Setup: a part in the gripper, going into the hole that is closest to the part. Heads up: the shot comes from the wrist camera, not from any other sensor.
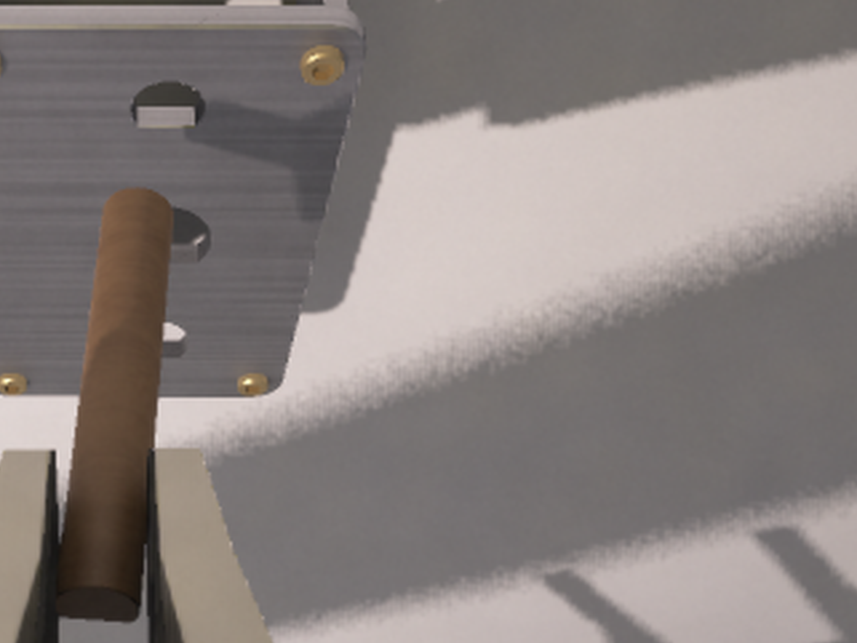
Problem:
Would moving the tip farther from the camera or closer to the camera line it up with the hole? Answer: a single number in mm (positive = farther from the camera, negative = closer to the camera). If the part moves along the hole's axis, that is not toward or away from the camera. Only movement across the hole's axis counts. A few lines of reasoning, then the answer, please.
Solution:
Tip at (138, 213), hole at (167, 110)
Gap along the axis ≈ 19.4 mm
Pushed straight in, it lands at (136, 95)
Its miss has a component of 16.6 px closer to the camera
Scale that way ≈ 5.7 px/mm
Offset = 16.6 / 5.7 = 2.9 mm
Answer: +2.9
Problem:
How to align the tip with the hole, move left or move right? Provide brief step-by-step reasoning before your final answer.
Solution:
Tip at (138, 213), hole at (167, 110)
Gap along the axis ≈ 19.4 mm
Pushed straight in, it lands at (136, 95)
Its miss has a component of 31.2 px left
Scale that way ≈ 7.65 px/mm
Offset = 31.2 / 7.65 = 4.1 mm
Answer: right
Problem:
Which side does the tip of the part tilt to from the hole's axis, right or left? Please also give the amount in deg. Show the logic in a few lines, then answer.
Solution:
Tip at (138, 213)
50 mm back along its center line: (102, 555)
If it were straight, that would be at (144, 584)
The difference has a component of 40.1 px left
At about 9.52 px/mm, that's 40.1 / 9.52 = 4.2 mm
Its rear end leans asin(4.2 / 50) = 5° that way, so its tip points right
Answer: 5 degrees right
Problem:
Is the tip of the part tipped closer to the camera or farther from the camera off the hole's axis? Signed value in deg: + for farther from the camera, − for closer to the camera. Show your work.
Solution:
Tip at (138, 213)
50 mm back along its center line: (102, 555)
If it were straight, that would be at (144, 584)
The difference has a component of 24.4 px closer to the camera
At about 3.93 px/mm, that's 24.4 / 3.93 = 6.2 mm
Its rear end leans asin(6.2 / 50) = 7° that way, so its tip points farther from the camera
Answer: +7
